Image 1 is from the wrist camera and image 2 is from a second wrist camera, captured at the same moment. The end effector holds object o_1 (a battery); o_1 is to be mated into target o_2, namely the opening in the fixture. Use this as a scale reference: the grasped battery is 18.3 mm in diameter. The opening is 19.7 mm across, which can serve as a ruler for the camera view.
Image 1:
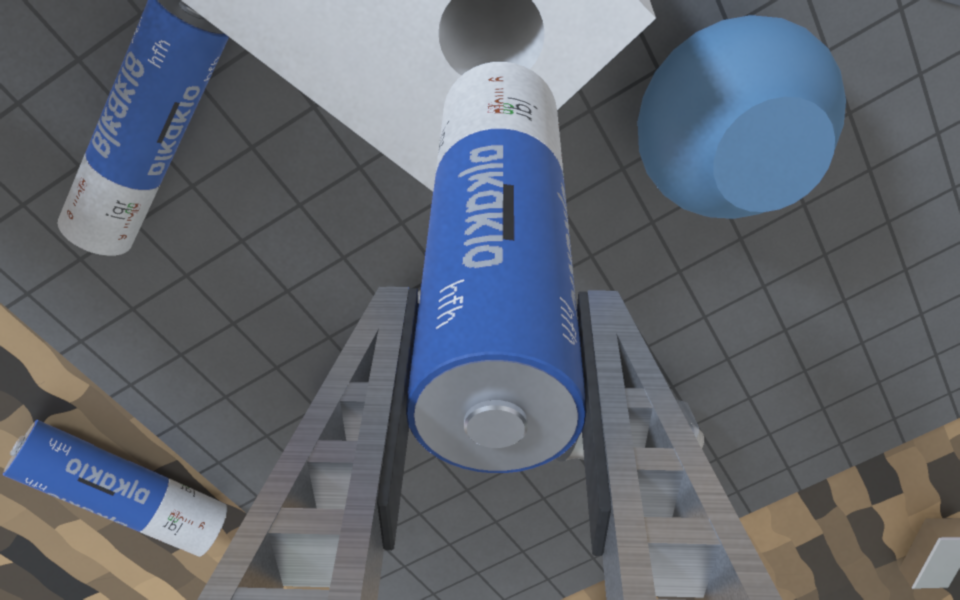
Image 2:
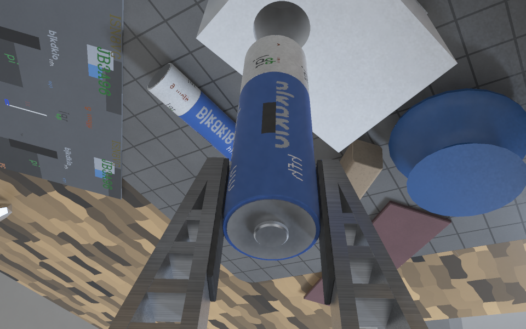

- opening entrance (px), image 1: (491, 35)
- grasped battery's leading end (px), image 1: (500, 114)
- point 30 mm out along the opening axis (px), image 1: (487, 111)
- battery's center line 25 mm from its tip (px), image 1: (498, 200)
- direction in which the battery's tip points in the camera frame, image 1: [0.03, -0.65, 0.76]
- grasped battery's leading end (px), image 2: (275, 63)
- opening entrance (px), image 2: (281, 29)
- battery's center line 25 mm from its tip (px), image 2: (274, 111)
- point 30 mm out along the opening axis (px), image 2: (281, 72)
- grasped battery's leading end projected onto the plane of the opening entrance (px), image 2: (276, 24)
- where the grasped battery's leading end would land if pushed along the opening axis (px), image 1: (501, 43)

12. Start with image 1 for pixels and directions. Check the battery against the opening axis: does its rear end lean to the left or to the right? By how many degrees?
0°

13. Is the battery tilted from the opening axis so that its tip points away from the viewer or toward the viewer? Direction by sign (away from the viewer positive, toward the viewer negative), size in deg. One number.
0

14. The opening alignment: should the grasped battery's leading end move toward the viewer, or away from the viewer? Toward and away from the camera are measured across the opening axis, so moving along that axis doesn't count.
toward

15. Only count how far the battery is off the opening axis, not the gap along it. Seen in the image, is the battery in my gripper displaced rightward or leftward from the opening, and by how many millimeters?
Rightward, 2.0 mm
